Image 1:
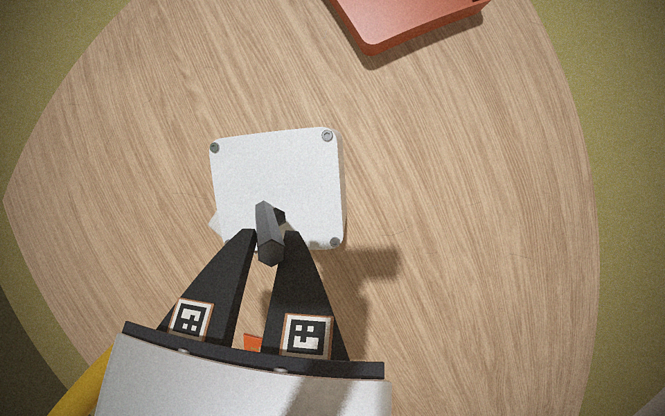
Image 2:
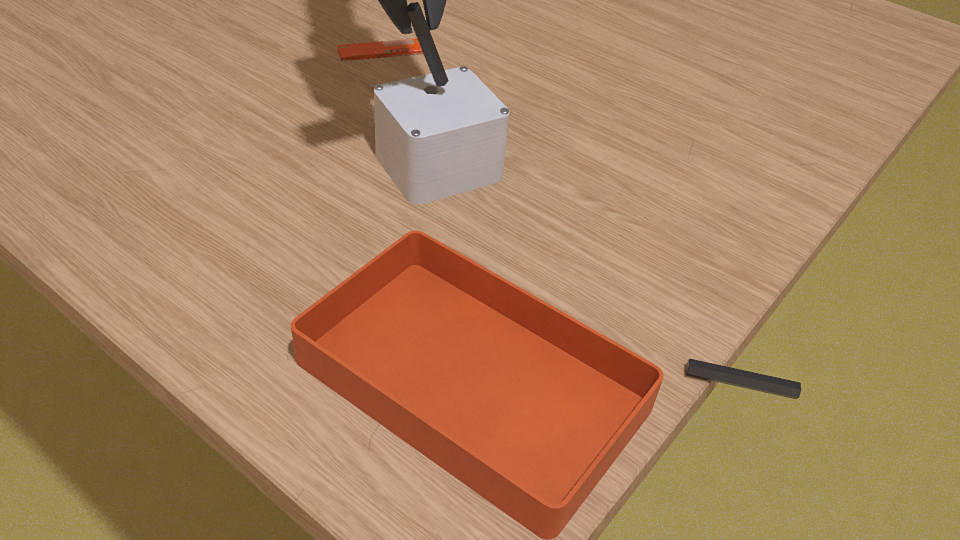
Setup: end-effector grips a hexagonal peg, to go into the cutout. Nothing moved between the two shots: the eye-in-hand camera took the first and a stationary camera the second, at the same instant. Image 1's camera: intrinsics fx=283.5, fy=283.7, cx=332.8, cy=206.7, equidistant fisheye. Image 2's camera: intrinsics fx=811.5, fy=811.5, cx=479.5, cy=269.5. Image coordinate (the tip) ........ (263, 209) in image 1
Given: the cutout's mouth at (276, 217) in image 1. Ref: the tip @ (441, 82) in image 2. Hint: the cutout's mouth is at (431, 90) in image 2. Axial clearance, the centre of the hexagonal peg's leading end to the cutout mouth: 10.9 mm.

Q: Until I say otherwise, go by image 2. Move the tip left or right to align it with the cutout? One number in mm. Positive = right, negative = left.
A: -8.0
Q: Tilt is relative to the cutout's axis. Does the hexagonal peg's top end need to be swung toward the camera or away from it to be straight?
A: The top end needs to be swung away from the camera.
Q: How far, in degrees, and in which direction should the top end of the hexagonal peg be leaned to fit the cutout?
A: 19° to the right
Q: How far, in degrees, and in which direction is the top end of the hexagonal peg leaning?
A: 19° to the left
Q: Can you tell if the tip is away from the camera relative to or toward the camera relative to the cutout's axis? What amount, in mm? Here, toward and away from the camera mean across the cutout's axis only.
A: 5.6 mm toward
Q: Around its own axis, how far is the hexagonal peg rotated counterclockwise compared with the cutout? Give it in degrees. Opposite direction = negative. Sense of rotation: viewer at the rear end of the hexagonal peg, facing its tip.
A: -9
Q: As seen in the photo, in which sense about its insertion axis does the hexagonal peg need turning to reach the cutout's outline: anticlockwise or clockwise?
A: anticlockwise
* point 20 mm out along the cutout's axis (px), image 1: (267, 227)
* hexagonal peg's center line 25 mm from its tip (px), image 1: (265, 220)
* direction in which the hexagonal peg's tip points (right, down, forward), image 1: [-0.28, -0.23, 0.93]
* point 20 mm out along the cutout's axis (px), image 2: (432, 67)
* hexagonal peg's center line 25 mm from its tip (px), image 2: (432, 57)
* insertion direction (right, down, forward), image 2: [-0.06, 0.72, 0.69]
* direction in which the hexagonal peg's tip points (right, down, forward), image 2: [0.26, 0.57, 0.78]
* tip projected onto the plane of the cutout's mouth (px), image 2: (441, 94)
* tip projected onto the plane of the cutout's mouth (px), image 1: (268, 205)
